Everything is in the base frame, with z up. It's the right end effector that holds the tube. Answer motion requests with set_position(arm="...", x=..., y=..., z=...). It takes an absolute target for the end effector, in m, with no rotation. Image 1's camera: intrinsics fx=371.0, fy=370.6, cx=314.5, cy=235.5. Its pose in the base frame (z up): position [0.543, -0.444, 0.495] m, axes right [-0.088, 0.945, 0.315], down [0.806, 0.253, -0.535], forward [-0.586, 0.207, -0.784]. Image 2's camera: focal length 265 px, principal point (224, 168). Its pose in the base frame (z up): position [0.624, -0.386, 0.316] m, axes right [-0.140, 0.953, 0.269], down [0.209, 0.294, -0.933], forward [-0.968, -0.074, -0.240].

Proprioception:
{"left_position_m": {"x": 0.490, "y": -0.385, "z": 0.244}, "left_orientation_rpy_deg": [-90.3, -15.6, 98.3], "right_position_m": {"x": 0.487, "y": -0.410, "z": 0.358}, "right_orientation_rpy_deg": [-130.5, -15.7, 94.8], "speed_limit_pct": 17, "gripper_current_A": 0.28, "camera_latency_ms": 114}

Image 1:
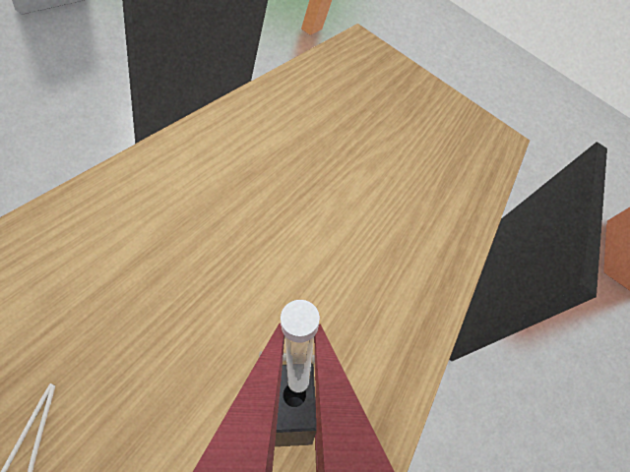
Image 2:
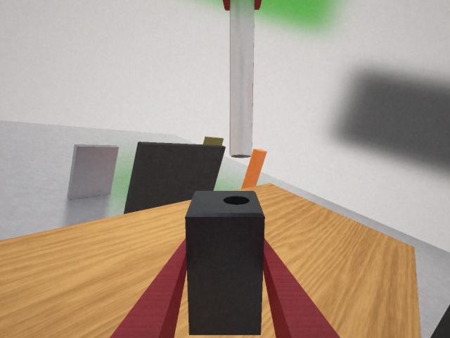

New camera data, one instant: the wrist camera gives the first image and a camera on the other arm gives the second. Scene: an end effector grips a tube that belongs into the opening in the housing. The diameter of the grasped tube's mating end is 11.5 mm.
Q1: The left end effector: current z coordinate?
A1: 0.244

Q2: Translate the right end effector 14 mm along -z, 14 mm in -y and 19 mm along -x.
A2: set_position(arm="right", x=0.468, y=-0.424, z=0.344)
